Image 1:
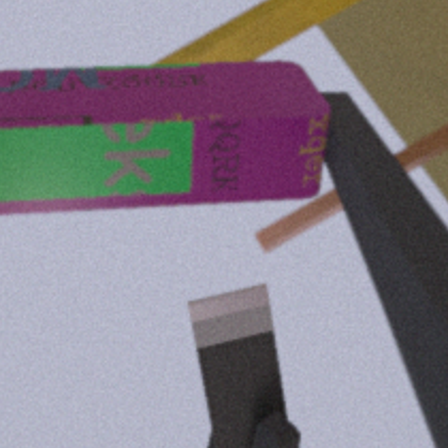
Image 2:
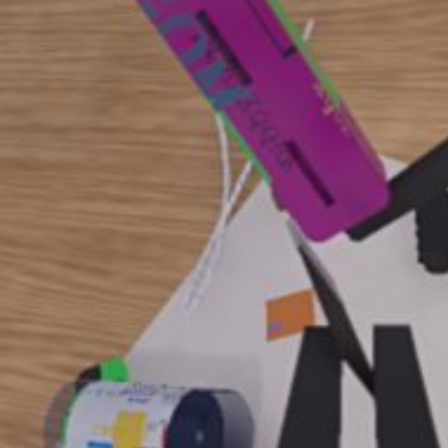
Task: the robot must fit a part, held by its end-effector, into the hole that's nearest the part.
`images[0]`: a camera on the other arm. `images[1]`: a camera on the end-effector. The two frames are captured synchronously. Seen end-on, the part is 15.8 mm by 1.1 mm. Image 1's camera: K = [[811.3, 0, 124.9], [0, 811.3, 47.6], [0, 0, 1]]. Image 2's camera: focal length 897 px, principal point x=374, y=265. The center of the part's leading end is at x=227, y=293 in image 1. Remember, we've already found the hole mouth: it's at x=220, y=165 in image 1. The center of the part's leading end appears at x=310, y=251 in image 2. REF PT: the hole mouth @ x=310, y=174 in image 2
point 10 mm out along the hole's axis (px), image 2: x=309, y=192
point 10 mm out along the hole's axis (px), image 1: x=217, y=212
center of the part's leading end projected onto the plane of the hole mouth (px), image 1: x=236, y=159
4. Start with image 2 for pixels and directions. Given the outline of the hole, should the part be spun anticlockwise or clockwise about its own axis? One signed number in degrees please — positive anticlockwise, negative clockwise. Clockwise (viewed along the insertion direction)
2
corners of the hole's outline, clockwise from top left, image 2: x=284, y=144, x=292, y=139, x=335, y=203, x=327, y=208
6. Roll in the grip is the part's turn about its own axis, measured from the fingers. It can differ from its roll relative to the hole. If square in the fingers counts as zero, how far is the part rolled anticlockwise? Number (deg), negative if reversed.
29
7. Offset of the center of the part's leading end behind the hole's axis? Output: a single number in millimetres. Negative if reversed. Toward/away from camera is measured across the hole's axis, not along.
3.6
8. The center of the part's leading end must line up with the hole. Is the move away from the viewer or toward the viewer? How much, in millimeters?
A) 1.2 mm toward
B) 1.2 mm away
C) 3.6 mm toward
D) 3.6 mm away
C
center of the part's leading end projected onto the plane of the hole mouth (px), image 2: x=312, y=190
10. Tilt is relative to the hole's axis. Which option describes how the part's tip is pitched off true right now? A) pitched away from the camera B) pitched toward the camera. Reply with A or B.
B
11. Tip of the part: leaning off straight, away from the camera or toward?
Toward
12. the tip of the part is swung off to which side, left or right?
left
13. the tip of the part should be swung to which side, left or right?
right
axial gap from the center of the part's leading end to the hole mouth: 30.2 mm
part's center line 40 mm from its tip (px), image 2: x=365, y=382
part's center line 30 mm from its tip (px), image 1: x=249, y=420
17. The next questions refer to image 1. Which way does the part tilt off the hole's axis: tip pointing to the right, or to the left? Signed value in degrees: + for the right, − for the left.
-12
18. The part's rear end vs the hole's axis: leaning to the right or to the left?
right
